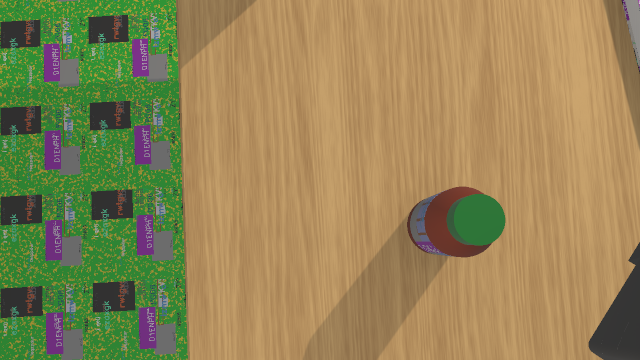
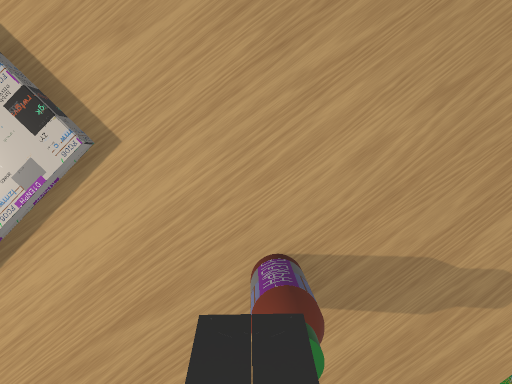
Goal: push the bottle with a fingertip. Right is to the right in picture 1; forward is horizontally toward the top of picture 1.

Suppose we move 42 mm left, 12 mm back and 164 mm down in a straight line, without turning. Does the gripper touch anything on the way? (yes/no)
yes
